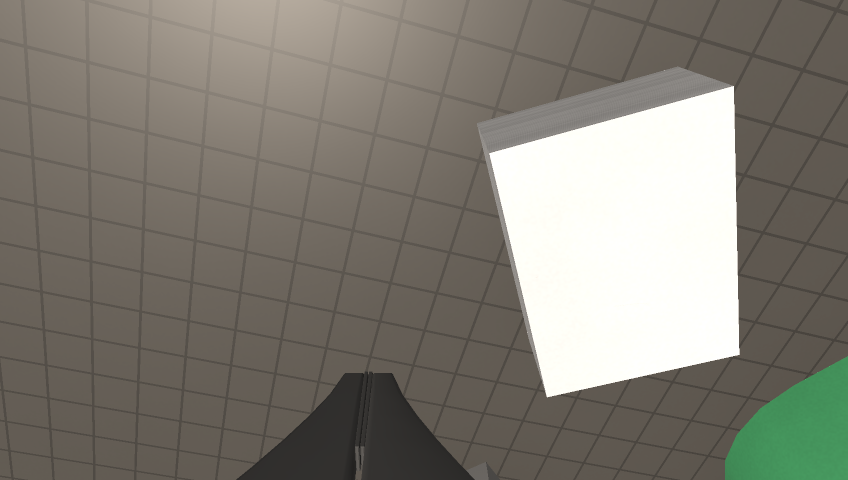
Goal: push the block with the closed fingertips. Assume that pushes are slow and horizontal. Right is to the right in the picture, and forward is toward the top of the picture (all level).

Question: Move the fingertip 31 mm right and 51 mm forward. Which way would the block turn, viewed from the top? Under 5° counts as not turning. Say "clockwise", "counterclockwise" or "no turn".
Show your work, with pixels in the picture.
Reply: The push goes from (369, 382) to (530, 161).
In the picture, it goes mostly up.
The center of mass is at (609, 239). Projected to the push's height, it's at (613, 246).
The push's line passes left of the center of mass.
Pushing up, left of the center of mass, turns it clockwise.
Answer: clockwise

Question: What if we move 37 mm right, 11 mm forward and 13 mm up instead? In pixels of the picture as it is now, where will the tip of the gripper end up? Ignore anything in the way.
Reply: (555, 383)

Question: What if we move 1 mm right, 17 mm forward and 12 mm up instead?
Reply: (364, 356)
